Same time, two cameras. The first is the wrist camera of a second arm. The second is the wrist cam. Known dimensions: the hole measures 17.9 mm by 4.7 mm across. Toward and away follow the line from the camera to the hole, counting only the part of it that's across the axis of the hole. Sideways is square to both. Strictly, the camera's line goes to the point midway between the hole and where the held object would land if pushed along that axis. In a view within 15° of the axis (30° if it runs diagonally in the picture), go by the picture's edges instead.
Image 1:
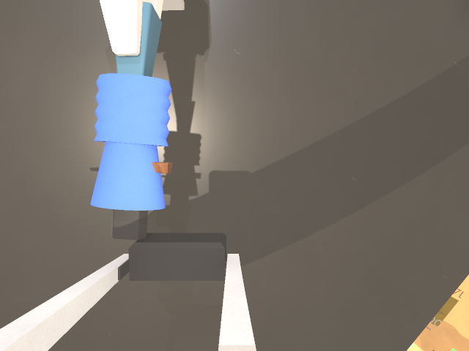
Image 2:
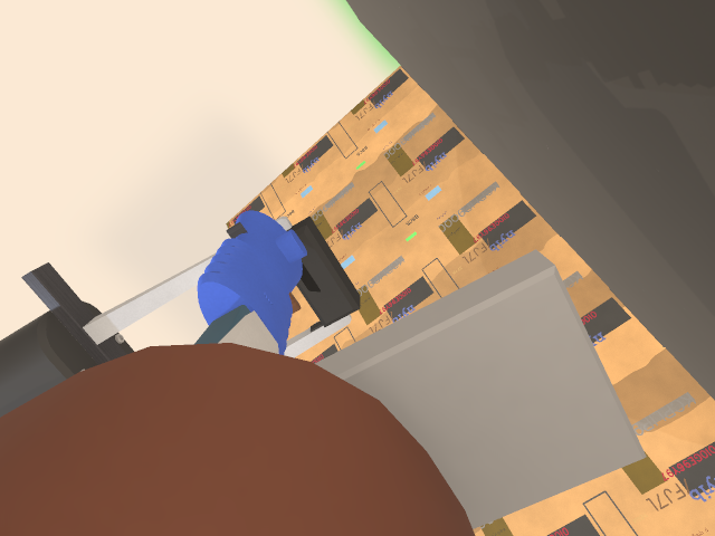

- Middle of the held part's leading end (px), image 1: (127, 238)
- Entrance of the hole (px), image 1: (173, 239)
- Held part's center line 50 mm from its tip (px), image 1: (132, 135)
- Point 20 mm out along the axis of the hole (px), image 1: (172, 199)
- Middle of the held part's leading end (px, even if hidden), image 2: (274, 236)
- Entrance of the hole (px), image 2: (305, 277)
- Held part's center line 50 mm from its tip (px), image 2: (255, 287)
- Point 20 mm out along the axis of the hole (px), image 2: (300, 295)
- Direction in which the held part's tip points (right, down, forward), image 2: [-0.04, -0.39, 0.92]
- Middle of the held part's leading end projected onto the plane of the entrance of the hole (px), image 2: (274, 235)
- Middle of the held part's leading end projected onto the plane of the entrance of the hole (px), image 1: (127, 240)
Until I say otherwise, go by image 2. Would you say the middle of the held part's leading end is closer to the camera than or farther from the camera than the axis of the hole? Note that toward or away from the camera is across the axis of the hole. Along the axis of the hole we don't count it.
Closer
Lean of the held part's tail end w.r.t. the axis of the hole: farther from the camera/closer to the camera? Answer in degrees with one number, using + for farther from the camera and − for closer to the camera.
+2
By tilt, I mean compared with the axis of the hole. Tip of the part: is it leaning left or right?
Left.
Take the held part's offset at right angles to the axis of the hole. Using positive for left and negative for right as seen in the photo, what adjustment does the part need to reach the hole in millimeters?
-19 mm
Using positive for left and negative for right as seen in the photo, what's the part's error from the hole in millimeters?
+19 mm
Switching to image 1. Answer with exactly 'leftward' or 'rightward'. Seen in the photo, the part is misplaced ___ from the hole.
leftward
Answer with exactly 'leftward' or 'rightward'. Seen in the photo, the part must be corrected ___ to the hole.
rightward
